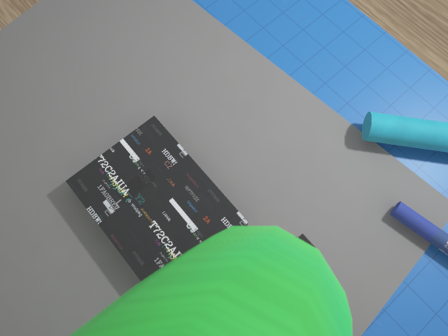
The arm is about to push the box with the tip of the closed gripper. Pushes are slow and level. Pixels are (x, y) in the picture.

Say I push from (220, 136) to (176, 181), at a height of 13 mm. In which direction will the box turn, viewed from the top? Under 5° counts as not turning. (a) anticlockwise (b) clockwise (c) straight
c
